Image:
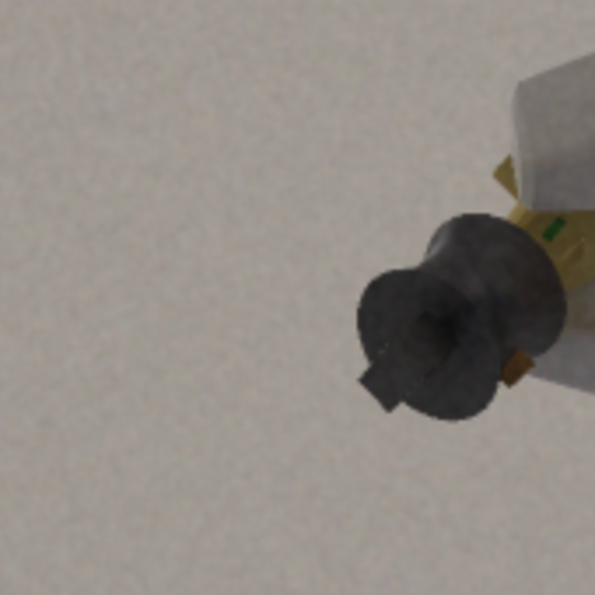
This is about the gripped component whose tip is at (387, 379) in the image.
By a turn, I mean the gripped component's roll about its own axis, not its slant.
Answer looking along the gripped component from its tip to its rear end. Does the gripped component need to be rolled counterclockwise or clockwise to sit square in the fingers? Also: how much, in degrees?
counterclockwise, 31.9°
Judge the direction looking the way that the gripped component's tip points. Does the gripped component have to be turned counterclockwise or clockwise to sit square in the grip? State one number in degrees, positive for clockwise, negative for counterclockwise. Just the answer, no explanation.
31.9
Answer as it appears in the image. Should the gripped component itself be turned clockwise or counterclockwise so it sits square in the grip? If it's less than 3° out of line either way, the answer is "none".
counterclockwise
